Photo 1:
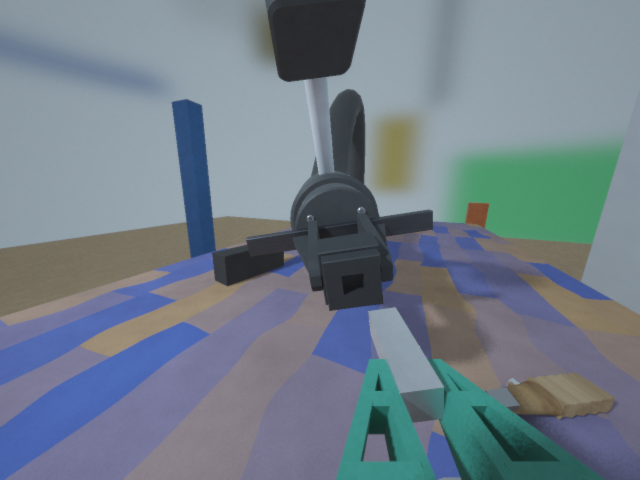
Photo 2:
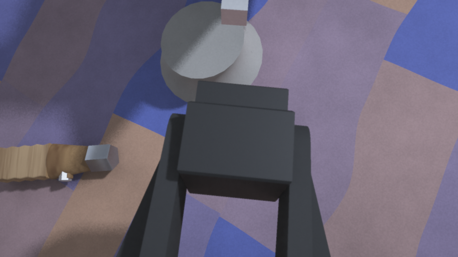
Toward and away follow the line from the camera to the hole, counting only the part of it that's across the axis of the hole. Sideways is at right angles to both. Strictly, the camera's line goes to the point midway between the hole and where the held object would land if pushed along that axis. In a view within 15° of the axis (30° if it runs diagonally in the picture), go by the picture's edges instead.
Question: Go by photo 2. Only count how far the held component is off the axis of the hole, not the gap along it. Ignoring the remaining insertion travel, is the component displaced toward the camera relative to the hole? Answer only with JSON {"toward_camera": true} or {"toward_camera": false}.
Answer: {"toward_camera": true}
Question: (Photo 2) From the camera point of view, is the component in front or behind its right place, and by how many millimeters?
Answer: In front, 2.6 mm
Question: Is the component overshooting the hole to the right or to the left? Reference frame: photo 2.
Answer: left
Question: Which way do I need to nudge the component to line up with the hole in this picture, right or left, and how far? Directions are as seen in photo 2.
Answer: Right, 4.6 mm
